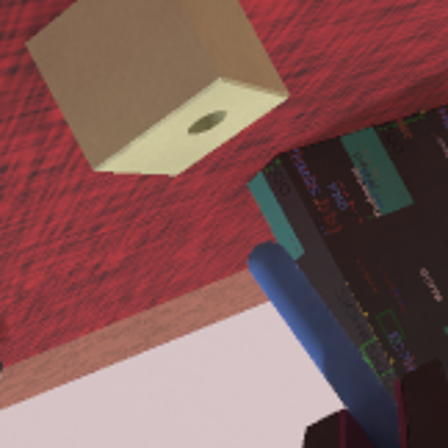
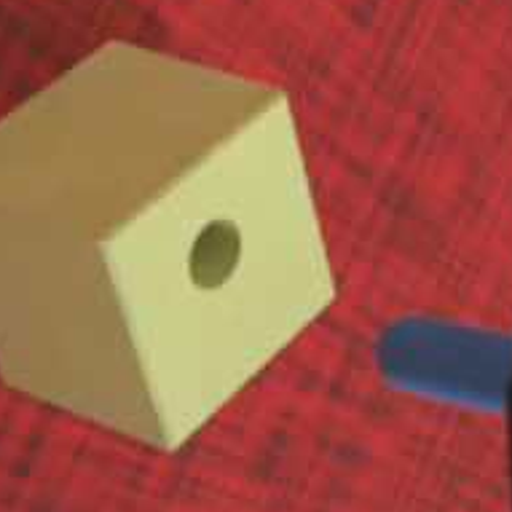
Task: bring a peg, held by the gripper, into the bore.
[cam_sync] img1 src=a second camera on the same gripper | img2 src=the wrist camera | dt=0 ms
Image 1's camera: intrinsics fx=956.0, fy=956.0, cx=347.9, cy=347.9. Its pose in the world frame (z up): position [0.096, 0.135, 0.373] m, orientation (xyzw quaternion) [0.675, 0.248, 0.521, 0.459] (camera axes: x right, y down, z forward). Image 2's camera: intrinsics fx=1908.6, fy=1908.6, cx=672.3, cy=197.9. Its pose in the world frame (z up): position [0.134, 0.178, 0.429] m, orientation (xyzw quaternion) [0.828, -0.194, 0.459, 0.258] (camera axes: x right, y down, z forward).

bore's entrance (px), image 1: (207, 122)
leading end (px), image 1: (257, 245)
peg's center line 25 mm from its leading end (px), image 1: (369, 403)
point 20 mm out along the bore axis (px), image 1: (279, 255)
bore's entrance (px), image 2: (215, 254)
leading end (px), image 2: (384, 346)
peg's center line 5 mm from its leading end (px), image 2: (438, 358)
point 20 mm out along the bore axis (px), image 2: (422, 326)
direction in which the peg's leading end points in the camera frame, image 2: [-0.85, -0.14, 0.50]
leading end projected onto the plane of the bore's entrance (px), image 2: (203, 281)
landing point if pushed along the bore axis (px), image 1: (193, 126)

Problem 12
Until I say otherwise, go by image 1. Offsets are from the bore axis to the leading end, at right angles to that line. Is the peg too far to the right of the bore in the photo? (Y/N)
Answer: N

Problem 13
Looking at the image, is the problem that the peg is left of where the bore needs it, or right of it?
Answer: It's left of it.

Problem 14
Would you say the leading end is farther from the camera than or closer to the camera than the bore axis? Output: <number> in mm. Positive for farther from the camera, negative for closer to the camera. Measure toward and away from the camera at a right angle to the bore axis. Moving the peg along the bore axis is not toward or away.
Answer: -1.2

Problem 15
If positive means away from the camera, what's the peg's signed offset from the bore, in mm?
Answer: -1.2 mm
